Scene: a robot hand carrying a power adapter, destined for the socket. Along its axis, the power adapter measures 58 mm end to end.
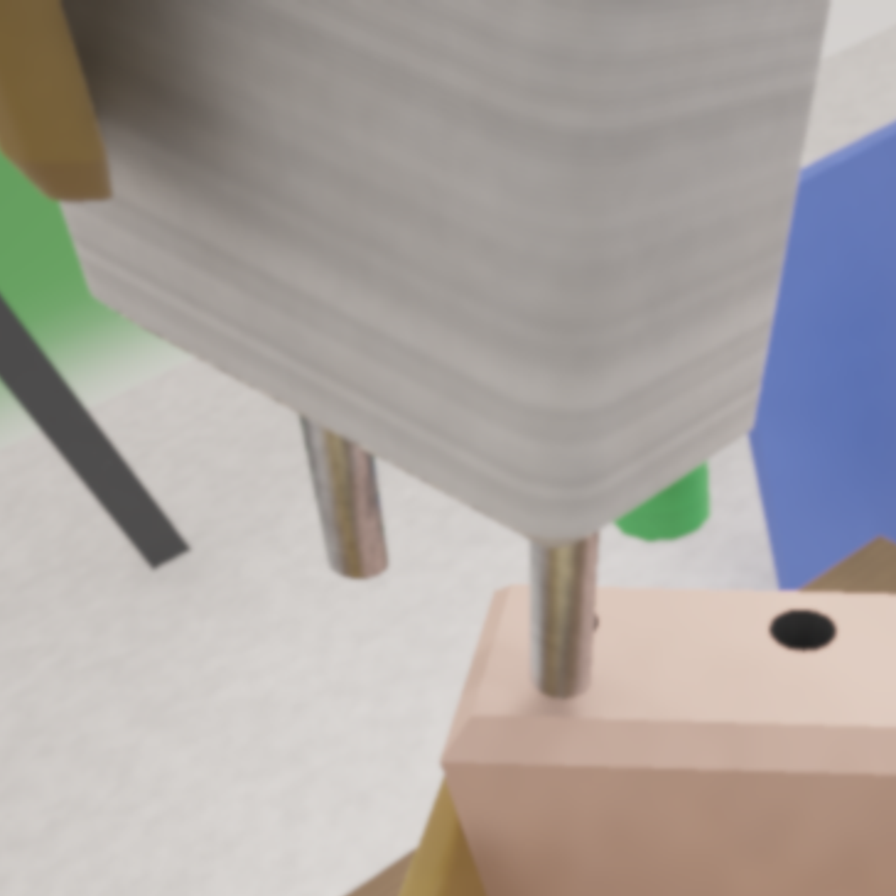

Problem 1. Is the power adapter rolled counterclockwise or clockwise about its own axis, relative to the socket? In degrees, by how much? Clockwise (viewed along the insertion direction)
clockwise, 29.6°
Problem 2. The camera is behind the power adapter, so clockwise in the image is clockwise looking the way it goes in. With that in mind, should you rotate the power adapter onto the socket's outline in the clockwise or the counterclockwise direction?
Rotate it in the counterclockwise direction.
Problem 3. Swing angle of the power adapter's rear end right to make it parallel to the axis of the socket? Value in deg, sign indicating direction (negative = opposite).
-9.6
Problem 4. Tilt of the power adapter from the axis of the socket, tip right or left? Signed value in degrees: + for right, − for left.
-9.6
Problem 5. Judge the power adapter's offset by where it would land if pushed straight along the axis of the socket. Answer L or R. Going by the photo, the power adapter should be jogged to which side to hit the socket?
R
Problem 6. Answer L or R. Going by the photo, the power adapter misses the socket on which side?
L
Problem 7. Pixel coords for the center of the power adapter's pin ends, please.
(457, 624)
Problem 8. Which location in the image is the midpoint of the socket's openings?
(683, 626)
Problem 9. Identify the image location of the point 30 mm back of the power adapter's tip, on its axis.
(418, 127)
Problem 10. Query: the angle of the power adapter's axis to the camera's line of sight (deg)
51.7°
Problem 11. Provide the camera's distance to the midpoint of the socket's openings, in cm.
7.8 cm
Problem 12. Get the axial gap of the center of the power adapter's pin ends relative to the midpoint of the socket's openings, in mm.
3.0 mm
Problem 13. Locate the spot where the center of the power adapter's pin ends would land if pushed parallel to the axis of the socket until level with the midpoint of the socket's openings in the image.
(467, 656)
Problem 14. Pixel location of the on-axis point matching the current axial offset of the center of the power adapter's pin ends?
(681, 594)
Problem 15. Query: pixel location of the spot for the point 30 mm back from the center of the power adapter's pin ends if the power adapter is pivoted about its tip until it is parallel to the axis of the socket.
(310, 115)
